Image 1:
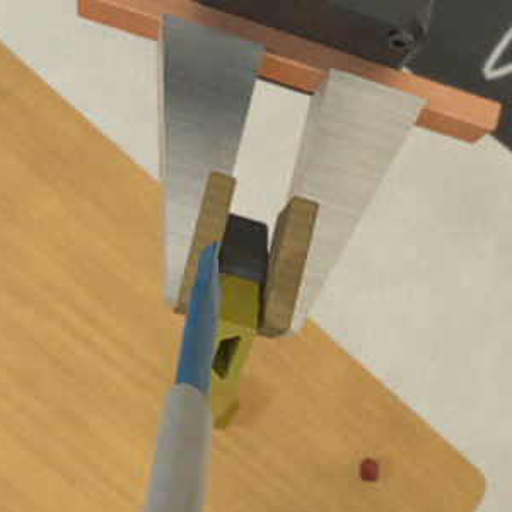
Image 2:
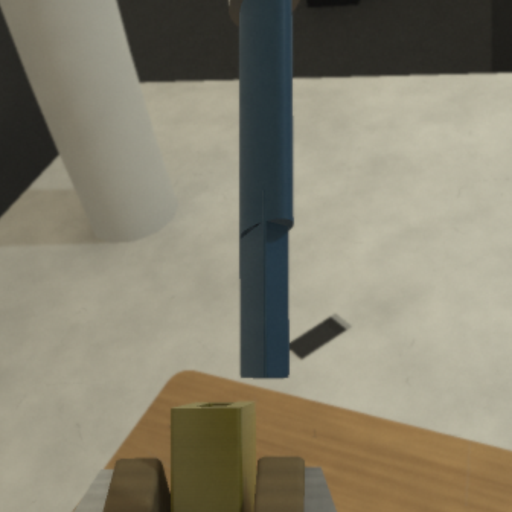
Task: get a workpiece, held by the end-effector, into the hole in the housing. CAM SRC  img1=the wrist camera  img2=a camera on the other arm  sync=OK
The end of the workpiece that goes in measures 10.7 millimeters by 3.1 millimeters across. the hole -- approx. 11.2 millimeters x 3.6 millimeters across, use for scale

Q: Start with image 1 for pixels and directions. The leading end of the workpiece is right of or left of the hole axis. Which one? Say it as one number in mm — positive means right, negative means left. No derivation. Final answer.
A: -4.3

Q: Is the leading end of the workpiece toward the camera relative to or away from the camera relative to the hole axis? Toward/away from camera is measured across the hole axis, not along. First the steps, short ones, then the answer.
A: Image 1: tip at (209, 267), hole at (224, 356)
Image 2: tip at (266, 378), hole at (216, 404)
Let g be the gap along the axis, d the offset away from image 1's camera, and s the offset to the right in image 1
s ≈ -4.3 mm
In image 1 it looks -14.9 mm out along the axis: 0.62 g + 0.78 d + 0.02 s = -14.9
In image 2 it looks 2.5 mm out along the axis: 1.0 g + 0.04 d = 2.5
Solving: g = 3.4 mm, d = -21.7 mm
Answer: Toward

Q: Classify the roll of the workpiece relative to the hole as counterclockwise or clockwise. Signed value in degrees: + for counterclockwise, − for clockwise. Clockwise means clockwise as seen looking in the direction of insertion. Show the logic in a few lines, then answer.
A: Across its tip, its midline runs from (201, 267) to (218, 267)
Matched to the hole, that would run from (201, 264) to (218, 269)
So it's rolled about 20° counterclockwise
Answer: 20

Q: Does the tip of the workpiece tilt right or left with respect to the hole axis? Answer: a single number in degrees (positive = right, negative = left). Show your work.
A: Tip at (209, 267)
50 mm back along its center line: (178, 481)
If it were straight, that would be at (181, 482)
The difference has a component of 3.7 px left
At about 7.93 px/mm, that's 3.7 / 7.93 = 0.5 mm
Its tail end leans asin(0.5 / 50) = 1° that way, so its tip points right
Answer: 1
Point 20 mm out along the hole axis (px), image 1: (217, 427)
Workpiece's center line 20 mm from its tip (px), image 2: (265, 179)
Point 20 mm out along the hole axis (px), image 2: (214, 248)
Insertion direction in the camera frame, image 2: [0.02, 1.00, -0.08]
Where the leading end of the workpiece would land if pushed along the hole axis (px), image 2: (266, 413)
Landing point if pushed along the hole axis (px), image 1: (211, 256)

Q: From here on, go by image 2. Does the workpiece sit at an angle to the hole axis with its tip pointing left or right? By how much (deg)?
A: 1° left

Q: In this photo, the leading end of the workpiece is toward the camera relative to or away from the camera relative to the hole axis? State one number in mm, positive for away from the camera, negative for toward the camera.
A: -21.5

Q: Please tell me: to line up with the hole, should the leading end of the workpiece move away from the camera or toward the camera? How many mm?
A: 21.5 mm away
